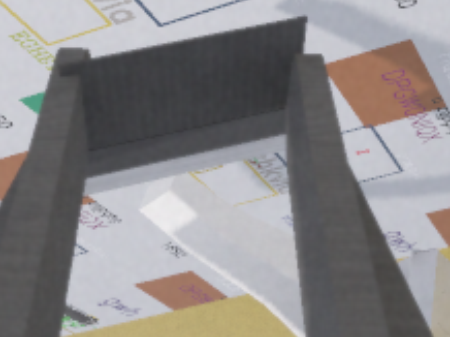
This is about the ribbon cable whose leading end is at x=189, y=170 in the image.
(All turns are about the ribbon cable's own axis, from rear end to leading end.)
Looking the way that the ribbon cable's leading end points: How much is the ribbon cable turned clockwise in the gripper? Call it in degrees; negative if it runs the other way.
-15

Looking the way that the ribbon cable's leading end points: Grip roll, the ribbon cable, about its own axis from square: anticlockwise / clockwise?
anticlockwise

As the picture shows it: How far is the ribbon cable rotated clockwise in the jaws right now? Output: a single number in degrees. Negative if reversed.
-15
